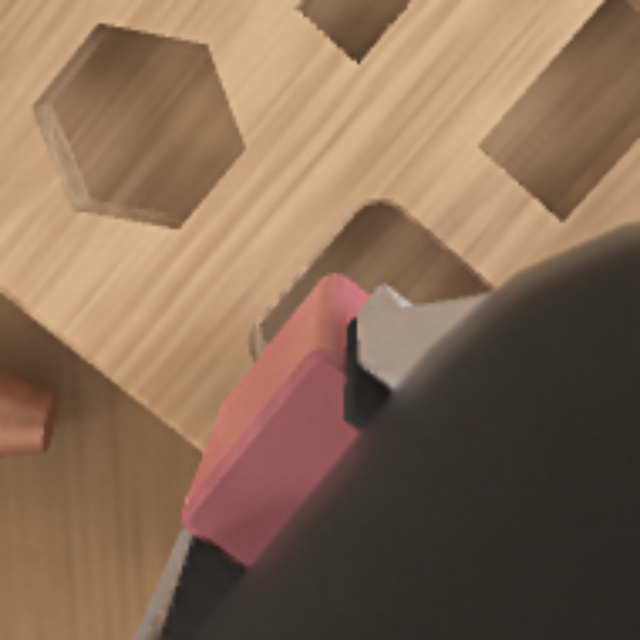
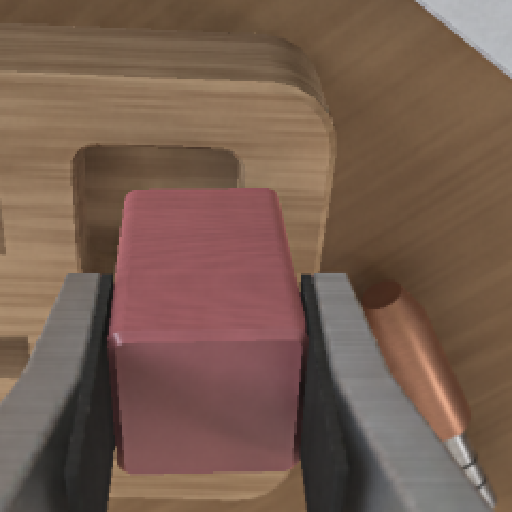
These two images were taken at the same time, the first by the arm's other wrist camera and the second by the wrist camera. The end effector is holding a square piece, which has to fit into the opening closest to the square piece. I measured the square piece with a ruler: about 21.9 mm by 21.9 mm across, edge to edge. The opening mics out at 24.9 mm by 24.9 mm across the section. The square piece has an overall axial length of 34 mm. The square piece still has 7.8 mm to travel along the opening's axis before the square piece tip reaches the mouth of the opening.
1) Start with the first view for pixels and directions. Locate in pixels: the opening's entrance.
(386, 336)

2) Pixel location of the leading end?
(348, 394)

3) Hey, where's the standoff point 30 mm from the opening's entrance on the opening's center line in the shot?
(391, 405)

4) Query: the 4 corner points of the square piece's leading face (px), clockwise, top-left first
(333, 276), (469, 380), (362, 506), (228, 407)

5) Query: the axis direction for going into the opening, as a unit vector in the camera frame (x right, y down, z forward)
[-0.02, -0.24, 0.97]

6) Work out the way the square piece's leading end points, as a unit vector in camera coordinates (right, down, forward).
[-0.01, -0.27, 0.96]

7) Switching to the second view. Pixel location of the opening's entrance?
(158, 222)

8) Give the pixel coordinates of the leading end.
(201, 251)

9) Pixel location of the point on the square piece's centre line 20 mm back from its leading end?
(205, 334)

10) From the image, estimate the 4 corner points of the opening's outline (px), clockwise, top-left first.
(74, 146), (243, 152), (233, 291), (81, 285)

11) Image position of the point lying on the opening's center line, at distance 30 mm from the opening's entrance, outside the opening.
(146, 344)

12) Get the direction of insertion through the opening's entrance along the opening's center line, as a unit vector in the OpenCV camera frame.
[0.00, -0.55, 0.83]

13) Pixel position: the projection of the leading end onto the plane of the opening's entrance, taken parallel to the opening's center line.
(202, 224)

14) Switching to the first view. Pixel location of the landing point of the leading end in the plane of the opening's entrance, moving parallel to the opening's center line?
(349, 377)

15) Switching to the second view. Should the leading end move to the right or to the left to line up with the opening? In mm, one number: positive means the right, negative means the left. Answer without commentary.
-6.8

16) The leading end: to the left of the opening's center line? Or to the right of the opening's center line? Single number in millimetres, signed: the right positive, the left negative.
6.8

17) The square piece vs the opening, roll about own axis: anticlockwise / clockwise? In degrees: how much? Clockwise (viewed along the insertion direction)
2° anticlockwise

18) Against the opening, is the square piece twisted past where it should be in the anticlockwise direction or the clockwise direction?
anticlockwise

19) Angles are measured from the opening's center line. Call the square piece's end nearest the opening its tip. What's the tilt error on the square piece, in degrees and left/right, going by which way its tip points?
2° left
